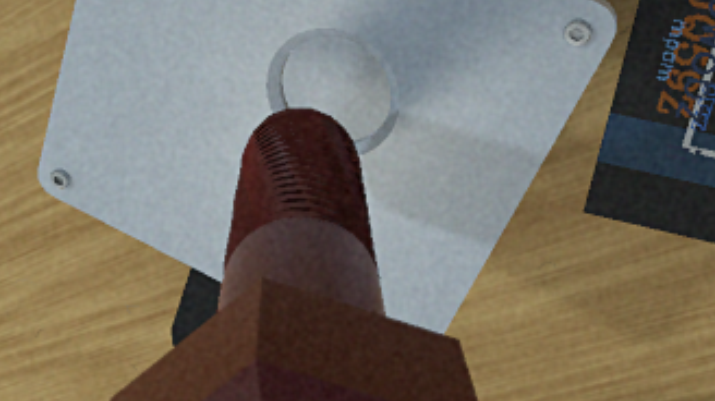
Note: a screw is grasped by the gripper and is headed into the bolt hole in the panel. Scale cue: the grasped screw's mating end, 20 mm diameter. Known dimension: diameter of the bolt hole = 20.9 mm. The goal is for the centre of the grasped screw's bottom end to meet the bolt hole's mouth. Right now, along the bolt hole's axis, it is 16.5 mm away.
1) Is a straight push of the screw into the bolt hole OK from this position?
Not yet. Tilt the screw's back end 19 degrees left and 10 degrees down in the image, pivoting on its leading end. Move the screw 5 mm up in the image. Then guide it straight in.
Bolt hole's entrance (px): (331, 95)
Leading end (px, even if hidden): (300, 162)
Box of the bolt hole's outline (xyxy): [276, 39, 388, 147]
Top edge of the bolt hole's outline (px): (332, 39)
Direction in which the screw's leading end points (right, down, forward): [0.00, -0.36, 0.93]
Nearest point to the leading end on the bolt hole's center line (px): (301, 133)
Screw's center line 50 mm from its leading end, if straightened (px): (175, 331)
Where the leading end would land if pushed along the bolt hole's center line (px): (330, 122)
